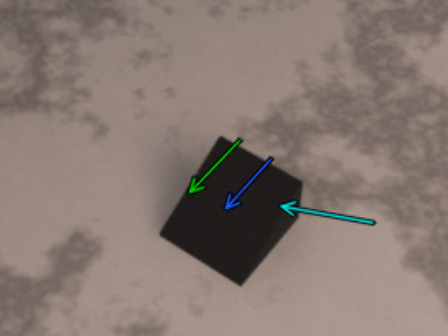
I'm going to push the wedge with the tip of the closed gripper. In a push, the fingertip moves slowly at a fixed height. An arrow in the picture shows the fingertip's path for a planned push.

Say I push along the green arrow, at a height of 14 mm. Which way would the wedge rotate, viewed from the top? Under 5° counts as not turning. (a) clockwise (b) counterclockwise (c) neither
b
